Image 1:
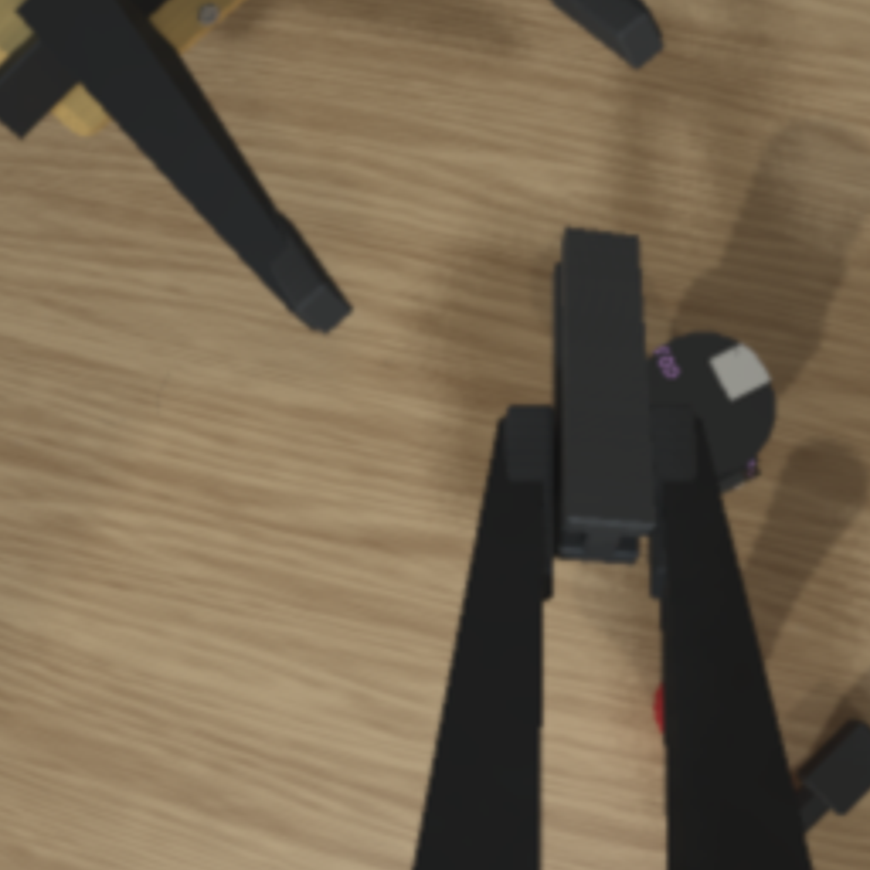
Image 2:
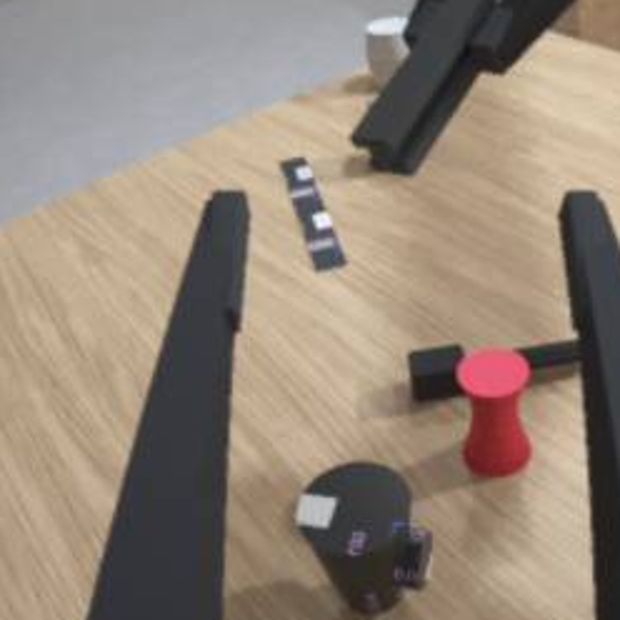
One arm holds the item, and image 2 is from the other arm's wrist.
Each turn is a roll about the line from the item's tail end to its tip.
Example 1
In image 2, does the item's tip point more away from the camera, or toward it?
toward
